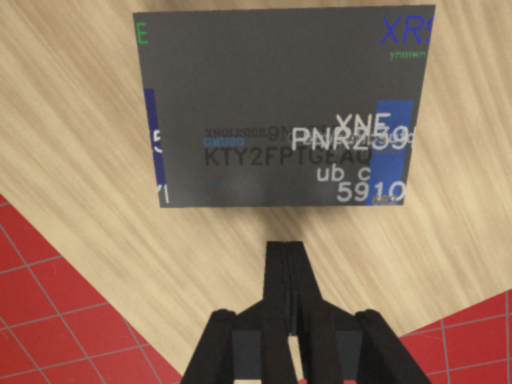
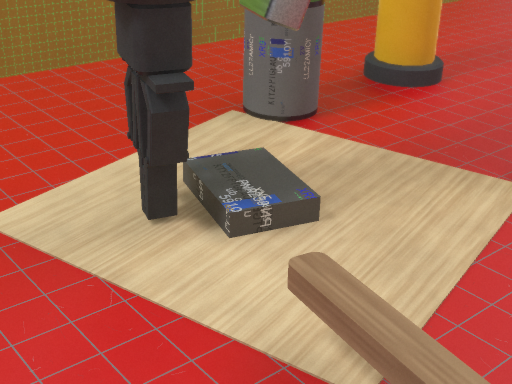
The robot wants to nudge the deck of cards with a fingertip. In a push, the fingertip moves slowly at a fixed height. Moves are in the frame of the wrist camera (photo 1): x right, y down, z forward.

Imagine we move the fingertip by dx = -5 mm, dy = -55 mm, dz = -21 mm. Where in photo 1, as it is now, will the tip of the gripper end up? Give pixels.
(275, 134)

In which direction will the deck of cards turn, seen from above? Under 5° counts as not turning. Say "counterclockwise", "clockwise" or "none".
none

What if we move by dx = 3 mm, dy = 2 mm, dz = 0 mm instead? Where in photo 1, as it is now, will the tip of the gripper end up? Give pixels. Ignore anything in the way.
(290, 265)

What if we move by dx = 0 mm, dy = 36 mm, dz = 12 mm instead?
(282, 324)

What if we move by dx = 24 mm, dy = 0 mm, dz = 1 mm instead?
(333, 259)
